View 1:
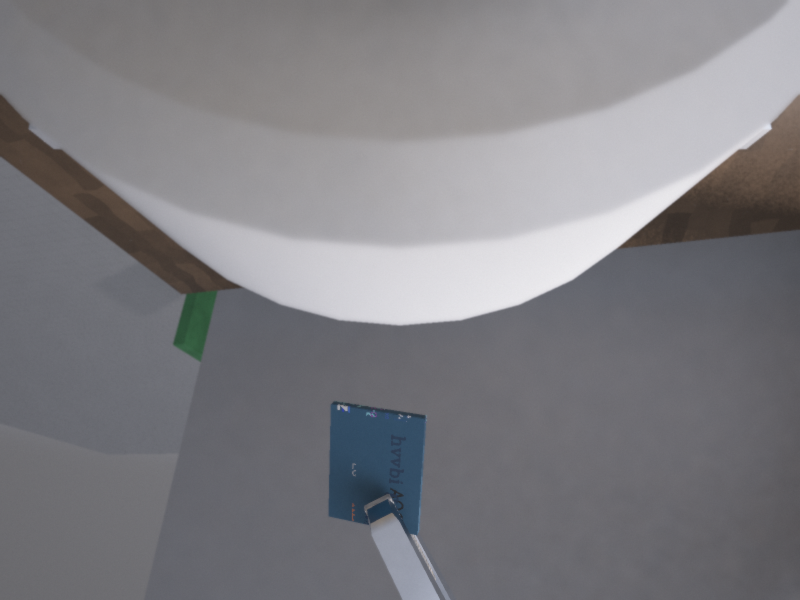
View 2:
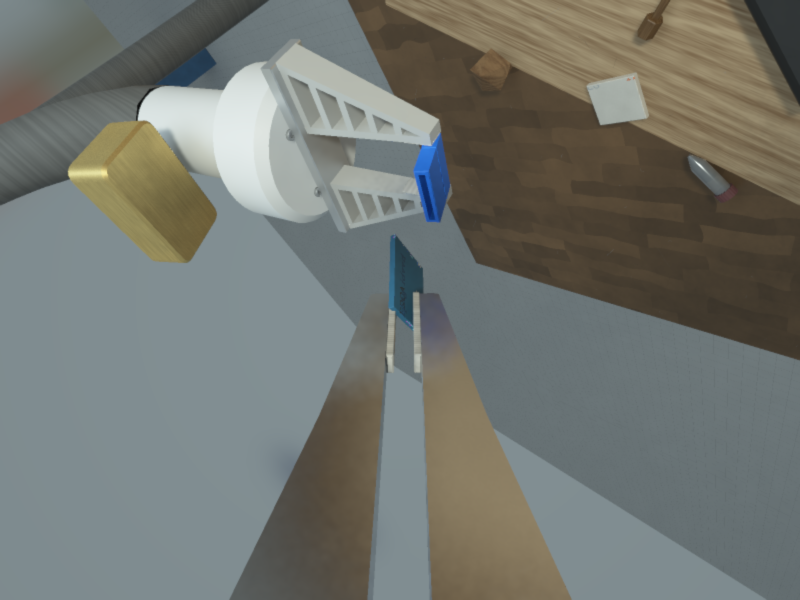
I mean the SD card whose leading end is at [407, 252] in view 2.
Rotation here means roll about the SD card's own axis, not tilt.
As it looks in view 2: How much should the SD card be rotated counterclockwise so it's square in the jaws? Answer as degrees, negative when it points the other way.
-26
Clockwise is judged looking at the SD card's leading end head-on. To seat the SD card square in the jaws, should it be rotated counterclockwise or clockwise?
Counterclockwise
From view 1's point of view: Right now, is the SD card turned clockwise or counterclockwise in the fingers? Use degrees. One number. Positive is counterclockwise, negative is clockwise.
-26
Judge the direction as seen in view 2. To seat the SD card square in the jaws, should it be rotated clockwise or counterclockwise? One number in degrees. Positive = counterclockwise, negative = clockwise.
-26
